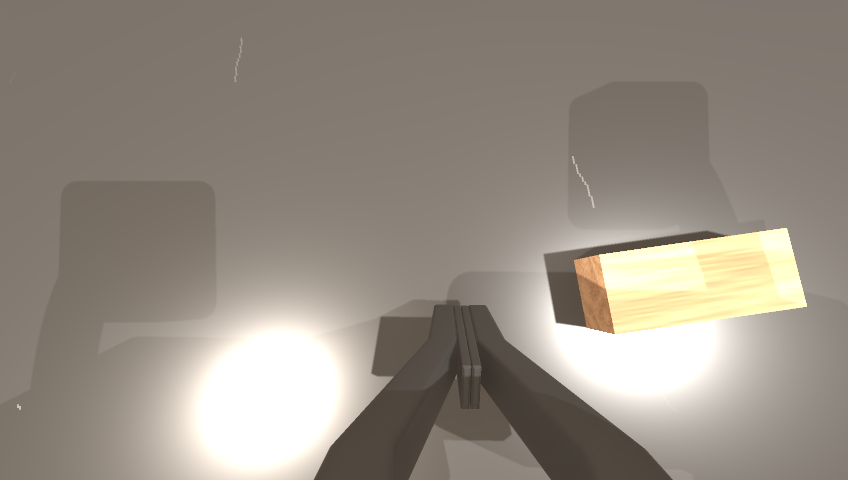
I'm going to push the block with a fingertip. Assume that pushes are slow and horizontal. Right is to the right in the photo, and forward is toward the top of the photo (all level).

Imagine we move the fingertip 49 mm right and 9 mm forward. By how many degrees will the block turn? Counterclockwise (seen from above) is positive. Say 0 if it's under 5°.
0

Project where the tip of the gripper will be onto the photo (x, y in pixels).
(622, 292)

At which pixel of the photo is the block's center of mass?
(680, 281)

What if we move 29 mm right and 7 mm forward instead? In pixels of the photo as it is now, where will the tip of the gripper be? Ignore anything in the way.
(556, 297)

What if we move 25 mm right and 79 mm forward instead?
(533, 73)

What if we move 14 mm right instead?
(508, 321)

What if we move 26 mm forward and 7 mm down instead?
(457, 239)
